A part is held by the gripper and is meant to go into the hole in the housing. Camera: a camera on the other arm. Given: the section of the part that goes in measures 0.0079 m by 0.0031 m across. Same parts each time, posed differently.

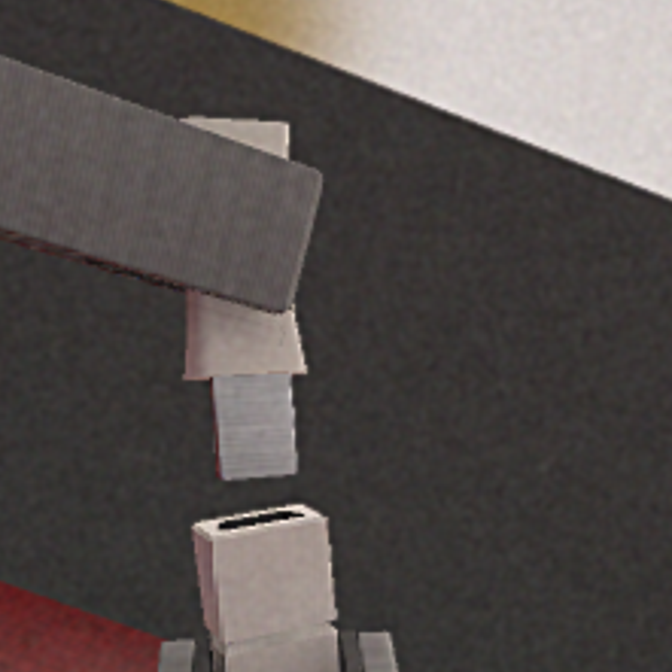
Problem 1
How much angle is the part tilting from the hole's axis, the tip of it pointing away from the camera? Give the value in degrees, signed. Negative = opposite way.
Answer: -10
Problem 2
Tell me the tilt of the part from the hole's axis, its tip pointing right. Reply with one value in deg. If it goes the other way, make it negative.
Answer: -2
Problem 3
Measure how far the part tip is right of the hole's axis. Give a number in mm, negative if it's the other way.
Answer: 0.1
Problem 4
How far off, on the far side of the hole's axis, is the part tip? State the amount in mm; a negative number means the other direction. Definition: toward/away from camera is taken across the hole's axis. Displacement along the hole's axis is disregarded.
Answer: 0.4
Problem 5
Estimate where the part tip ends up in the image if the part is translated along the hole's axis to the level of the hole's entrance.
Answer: [258, 518]
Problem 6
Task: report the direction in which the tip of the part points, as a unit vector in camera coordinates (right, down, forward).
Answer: [0.07, 0.98, 0.18]

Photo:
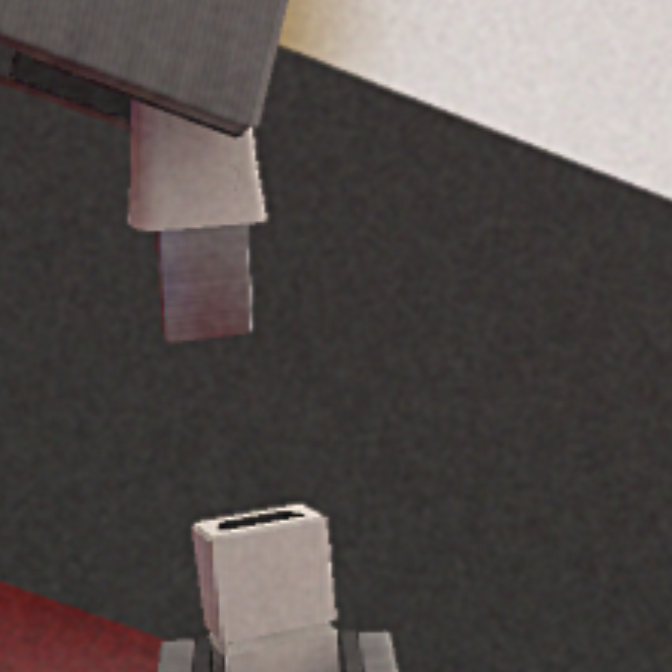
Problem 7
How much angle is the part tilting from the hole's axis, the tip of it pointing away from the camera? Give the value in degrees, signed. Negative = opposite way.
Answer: 9
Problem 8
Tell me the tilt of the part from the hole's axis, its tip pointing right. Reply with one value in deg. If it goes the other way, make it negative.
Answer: -4
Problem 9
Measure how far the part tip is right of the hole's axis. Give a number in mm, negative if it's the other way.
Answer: -2.8
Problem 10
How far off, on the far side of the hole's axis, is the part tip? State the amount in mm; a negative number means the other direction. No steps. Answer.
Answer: -4.0
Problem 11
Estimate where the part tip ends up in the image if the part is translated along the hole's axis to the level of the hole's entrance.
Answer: [229, 533]
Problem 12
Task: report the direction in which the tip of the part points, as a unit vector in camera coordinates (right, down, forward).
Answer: [0.01, 0.88, 0.48]

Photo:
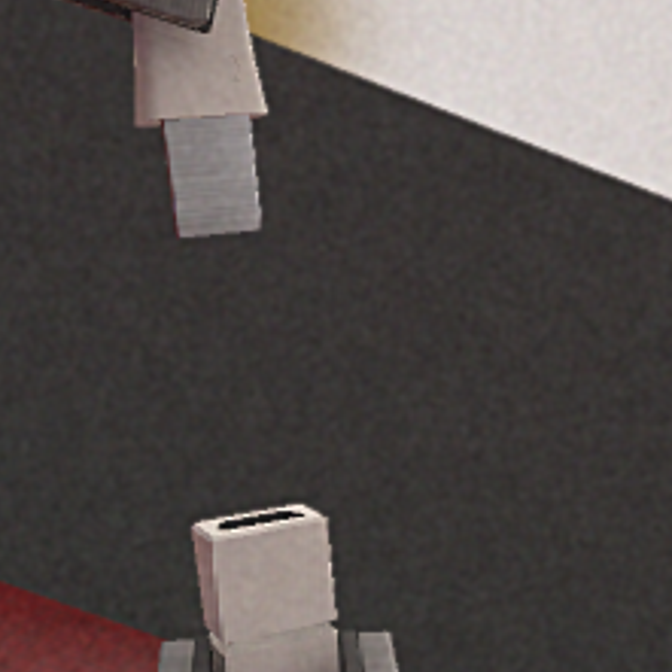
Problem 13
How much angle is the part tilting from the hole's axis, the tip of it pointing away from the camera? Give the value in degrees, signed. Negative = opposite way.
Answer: 0
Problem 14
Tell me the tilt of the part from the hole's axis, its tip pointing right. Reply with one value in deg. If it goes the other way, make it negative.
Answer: 0
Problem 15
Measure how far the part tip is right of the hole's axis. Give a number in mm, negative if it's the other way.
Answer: -0.9
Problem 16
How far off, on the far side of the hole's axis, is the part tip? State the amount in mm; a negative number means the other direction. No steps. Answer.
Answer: 1.1
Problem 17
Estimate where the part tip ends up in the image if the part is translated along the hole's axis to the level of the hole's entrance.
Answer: [248, 518]
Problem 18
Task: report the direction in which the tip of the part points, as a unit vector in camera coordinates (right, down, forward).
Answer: [0.09, 0.94, 0.34]

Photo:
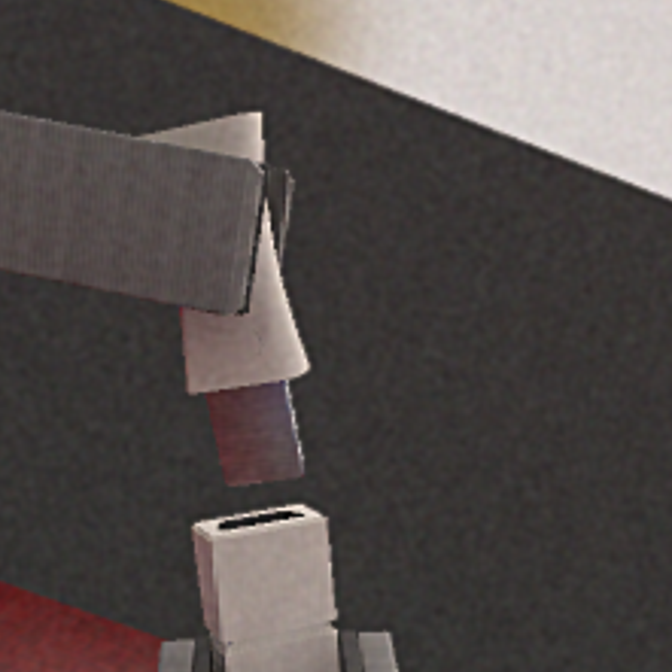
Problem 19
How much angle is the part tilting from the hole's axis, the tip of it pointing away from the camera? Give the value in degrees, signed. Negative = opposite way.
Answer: 2
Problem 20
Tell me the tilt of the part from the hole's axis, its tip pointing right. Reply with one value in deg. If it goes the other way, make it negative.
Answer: 5
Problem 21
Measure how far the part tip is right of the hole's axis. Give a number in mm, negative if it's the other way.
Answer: 1.5
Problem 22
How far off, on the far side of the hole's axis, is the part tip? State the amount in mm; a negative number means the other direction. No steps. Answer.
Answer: 0.6
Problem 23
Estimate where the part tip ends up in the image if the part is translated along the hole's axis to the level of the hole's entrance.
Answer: [273, 516]
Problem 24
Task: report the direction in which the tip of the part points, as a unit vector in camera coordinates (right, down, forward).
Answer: [0.19, 0.91, 0.37]

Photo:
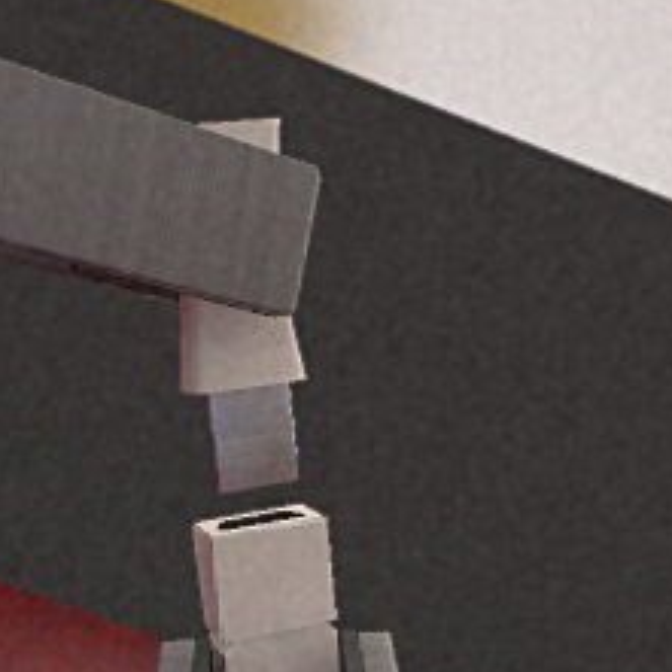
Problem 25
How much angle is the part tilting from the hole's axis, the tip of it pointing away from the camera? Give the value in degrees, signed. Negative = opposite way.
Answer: 0
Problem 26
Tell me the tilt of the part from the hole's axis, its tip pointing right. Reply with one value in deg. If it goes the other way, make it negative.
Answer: 0
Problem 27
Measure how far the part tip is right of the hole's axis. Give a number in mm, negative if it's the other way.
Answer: 0.1
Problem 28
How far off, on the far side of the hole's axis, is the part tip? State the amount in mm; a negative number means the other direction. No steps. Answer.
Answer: -0.3
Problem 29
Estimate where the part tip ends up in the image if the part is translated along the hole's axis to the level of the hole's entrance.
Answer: [259, 520]
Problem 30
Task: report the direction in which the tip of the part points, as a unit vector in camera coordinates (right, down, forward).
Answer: [0.10, 0.94, 0.34]

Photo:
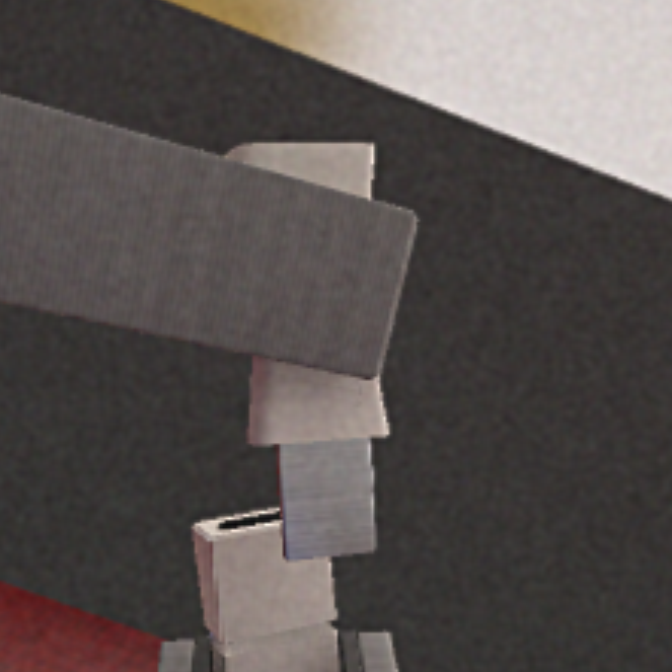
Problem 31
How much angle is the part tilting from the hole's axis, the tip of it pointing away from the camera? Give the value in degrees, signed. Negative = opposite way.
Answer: -8
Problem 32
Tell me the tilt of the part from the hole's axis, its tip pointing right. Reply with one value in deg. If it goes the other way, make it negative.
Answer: -2
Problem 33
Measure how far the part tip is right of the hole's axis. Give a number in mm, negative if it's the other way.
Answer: 5.6
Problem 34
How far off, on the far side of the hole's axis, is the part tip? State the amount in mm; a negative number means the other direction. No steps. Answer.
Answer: -16.5
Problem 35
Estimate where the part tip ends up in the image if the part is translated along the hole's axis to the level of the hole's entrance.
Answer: [326, 560]
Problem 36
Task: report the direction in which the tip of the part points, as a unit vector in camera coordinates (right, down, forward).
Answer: [0.06, 0.97, 0.21]

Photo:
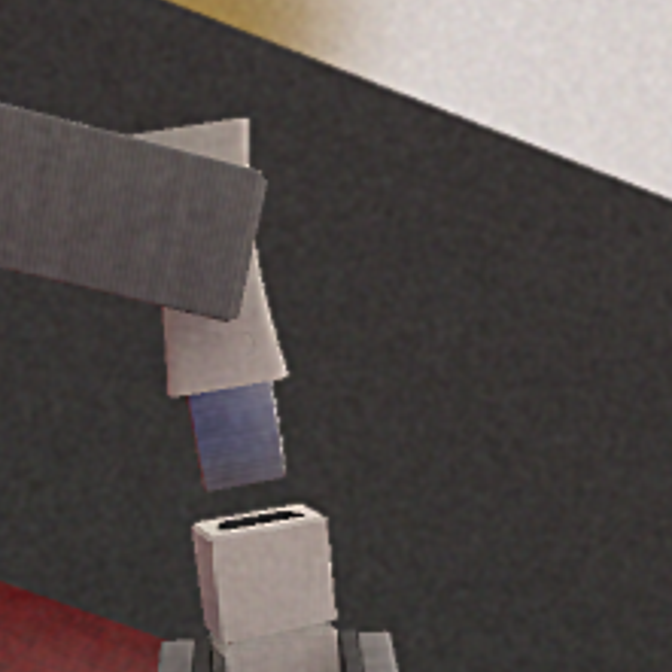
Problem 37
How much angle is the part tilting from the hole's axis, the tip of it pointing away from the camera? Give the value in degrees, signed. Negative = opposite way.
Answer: 1
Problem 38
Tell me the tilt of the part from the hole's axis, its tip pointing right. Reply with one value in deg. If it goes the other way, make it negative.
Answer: 3
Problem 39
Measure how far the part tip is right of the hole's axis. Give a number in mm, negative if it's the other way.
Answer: -0.8
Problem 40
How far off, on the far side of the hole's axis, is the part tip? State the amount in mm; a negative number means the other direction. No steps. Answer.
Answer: 1.2
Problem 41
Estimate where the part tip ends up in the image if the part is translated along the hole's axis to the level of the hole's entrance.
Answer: [249, 517]
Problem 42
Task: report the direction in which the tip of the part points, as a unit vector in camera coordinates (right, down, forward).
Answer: [0.15, 0.92, 0.37]

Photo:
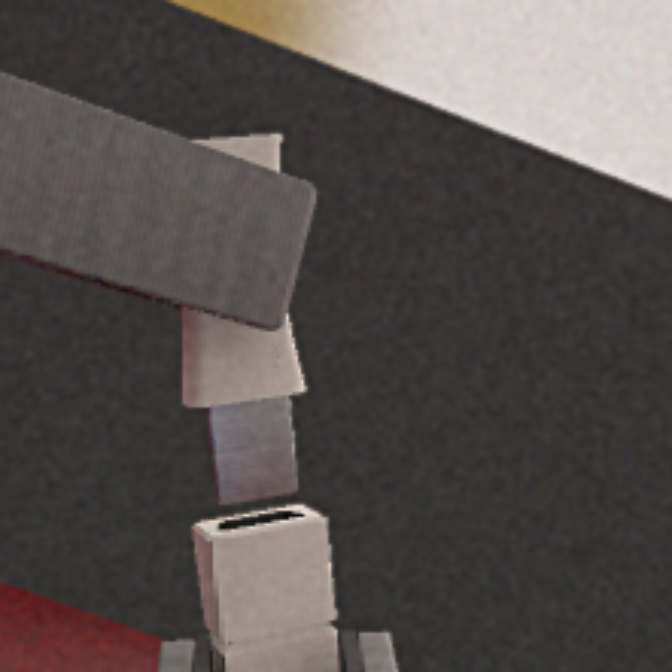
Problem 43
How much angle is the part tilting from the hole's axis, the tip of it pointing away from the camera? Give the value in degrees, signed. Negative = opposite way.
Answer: 0
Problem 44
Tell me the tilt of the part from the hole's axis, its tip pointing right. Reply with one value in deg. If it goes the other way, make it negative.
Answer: 0
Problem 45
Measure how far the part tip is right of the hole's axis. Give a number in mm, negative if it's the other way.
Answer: 0.0
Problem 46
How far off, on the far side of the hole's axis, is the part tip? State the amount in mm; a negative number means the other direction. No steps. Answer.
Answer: 0.0
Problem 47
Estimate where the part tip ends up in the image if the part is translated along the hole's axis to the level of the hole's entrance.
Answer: [258, 519]
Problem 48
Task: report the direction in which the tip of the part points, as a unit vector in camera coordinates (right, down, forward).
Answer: [0.09, 0.94, 0.34]
